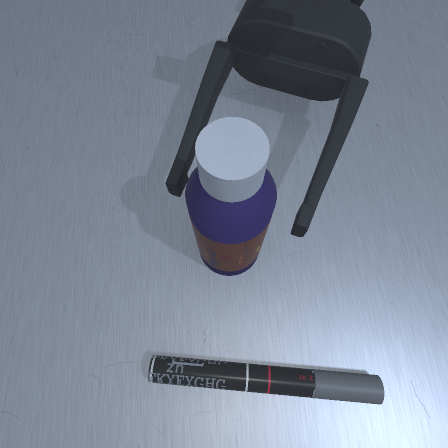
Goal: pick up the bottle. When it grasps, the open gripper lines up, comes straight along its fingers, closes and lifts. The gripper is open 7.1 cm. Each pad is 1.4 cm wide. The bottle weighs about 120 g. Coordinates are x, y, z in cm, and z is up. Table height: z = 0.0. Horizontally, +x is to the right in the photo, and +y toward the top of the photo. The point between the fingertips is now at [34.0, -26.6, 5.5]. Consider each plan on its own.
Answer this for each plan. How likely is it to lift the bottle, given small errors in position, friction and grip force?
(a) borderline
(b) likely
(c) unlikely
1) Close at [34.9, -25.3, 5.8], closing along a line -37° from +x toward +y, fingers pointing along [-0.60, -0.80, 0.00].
c
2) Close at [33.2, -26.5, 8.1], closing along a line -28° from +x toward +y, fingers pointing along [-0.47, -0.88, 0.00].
b
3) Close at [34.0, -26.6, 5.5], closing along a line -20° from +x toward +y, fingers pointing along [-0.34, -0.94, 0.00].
b
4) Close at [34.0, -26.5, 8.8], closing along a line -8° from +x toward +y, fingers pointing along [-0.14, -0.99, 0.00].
a
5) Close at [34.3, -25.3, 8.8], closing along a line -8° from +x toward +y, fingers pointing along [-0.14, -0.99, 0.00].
c
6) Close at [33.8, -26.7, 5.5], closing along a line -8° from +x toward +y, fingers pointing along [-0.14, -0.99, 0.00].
b
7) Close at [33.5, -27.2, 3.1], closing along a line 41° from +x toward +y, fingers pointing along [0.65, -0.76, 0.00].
b
